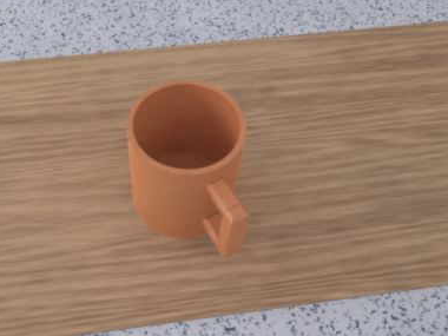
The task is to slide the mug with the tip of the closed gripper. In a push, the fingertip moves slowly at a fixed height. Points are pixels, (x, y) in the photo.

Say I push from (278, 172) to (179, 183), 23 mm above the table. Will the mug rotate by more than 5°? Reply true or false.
false

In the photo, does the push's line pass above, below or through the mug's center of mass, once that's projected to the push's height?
Through it
